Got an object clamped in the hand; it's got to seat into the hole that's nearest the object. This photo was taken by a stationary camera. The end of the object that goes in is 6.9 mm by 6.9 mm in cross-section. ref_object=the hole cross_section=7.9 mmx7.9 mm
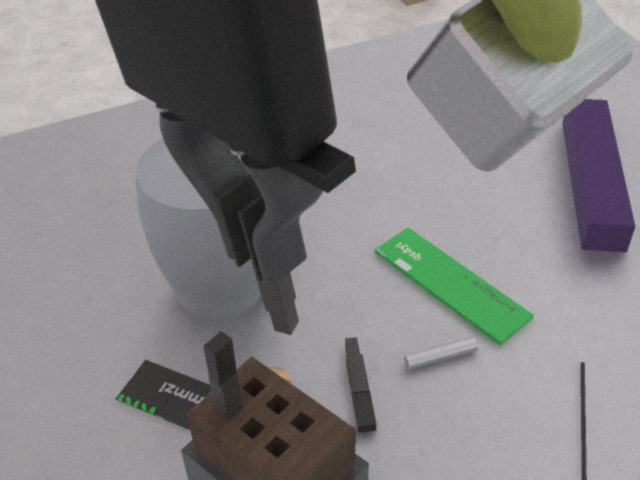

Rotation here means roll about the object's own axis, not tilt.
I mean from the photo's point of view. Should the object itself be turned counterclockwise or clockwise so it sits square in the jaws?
clockwise

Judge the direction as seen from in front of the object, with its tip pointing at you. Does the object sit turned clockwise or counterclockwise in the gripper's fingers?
clockwise

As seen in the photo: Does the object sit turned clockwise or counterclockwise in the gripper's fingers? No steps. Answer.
counterclockwise
